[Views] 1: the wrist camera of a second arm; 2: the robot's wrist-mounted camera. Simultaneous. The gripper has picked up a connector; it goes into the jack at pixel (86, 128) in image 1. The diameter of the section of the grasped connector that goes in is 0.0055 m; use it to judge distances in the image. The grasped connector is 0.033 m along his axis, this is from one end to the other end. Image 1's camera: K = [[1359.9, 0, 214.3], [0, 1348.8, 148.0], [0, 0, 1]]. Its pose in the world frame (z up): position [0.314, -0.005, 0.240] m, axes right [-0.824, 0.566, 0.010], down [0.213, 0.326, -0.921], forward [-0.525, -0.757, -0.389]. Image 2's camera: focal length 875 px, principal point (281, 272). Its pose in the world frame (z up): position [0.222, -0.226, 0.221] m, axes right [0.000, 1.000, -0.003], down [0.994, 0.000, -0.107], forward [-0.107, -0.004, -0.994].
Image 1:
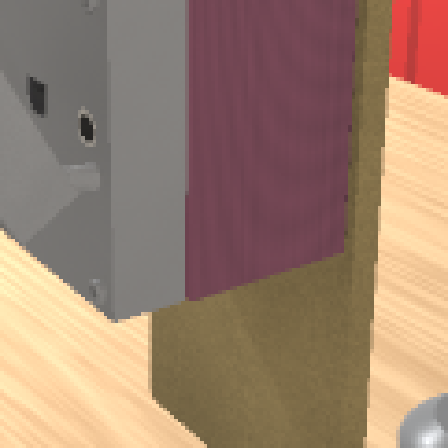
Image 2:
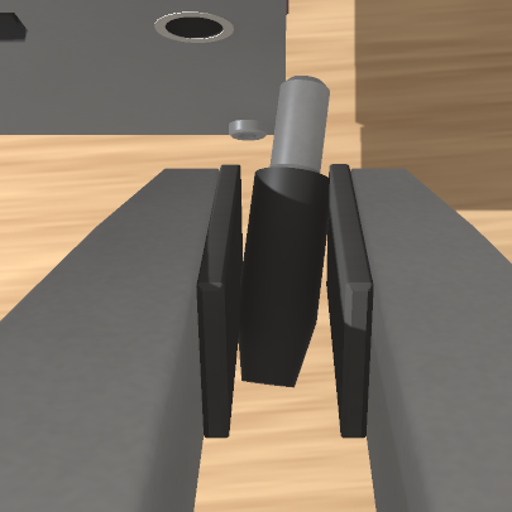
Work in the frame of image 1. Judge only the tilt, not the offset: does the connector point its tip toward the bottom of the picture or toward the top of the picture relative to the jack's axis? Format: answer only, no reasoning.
Down
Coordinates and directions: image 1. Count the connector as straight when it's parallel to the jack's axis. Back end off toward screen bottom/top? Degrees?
Toward screen top, 5°
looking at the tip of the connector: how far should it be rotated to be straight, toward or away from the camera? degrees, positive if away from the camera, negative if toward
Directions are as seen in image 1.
+5°
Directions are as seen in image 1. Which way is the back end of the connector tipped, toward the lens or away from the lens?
Away from the lens
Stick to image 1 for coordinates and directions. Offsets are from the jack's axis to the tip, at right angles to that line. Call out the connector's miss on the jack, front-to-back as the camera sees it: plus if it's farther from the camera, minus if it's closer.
-8 mm
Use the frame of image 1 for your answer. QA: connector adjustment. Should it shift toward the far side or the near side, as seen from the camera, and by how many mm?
Far side, 8 mm
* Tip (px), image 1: (99, 175)
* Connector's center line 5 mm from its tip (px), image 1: (75, 179)
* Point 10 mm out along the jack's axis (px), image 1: (43, 138)
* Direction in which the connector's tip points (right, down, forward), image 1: [0.89, -0.13, 0.44]
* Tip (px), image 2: (306, 82)
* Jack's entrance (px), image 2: (194, 27)
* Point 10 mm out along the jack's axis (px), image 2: (193, 121)
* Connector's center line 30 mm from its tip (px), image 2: (271, 353)
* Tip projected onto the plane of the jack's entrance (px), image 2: (306, 47)
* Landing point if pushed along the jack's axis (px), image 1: (116, 171)
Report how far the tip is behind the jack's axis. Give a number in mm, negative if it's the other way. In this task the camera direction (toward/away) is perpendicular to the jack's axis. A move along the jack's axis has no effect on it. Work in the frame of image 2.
+5
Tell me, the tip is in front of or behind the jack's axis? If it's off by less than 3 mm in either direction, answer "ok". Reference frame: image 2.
Behind
